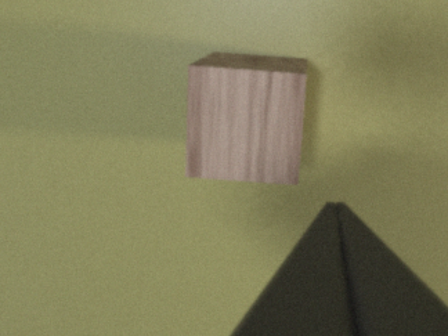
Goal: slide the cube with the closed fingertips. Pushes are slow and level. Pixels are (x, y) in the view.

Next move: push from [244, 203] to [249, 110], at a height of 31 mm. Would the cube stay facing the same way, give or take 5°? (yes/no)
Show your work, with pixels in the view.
In the view, it goes mostly up.
The center of mass is at [252, 112]. Projected to the push's height, it's at [249, 116].
The push's line passes through the center of mass.
Pushing up, through the center of mass, slides it with almost no turn.
Answer: yes
